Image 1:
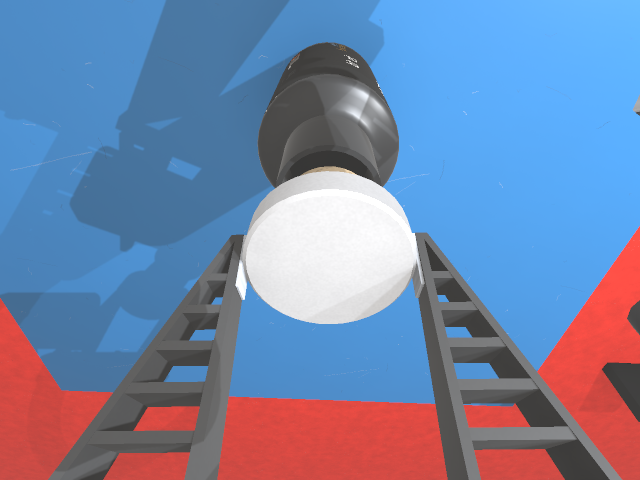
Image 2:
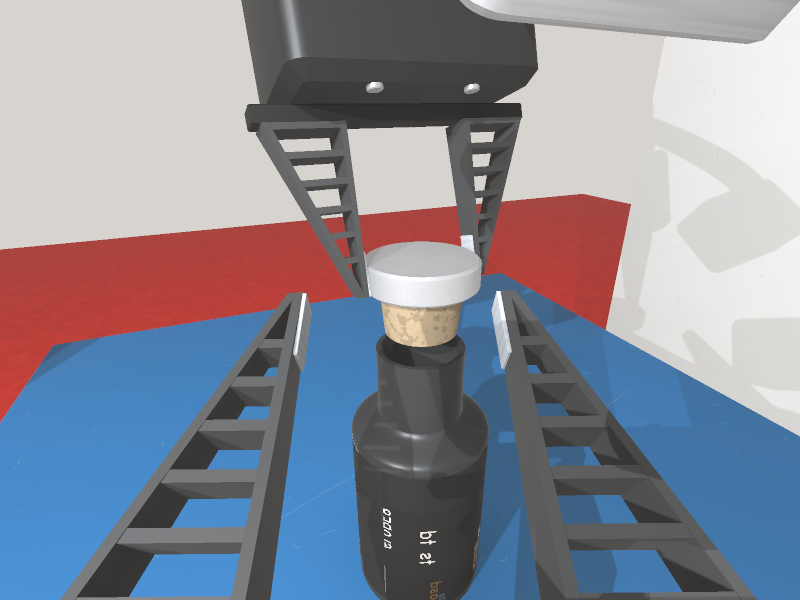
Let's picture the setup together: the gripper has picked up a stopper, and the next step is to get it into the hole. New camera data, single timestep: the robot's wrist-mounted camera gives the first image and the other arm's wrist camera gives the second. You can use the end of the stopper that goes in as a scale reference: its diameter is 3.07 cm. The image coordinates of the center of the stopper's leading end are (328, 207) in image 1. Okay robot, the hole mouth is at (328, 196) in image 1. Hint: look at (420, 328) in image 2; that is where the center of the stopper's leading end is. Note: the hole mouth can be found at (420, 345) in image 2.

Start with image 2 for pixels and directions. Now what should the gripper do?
It's lined up and straight, so slide it straight in.
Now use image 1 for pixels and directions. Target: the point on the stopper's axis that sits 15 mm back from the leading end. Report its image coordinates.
(329, 235)
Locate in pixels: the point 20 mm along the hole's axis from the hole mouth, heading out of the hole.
(329, 231)
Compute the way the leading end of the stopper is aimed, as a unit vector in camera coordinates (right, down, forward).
[0.00, -0.59, 0.81]
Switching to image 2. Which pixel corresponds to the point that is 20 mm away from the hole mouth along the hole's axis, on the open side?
(420, 299)
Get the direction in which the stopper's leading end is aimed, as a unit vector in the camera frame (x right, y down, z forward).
[0.01, 0.92, 0.40]
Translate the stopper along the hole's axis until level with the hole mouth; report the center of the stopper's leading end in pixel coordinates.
(420, 345)
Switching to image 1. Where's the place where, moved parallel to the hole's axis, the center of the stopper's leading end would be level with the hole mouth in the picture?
(328, 195)
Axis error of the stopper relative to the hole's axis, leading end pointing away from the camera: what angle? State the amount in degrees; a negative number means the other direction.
0.0
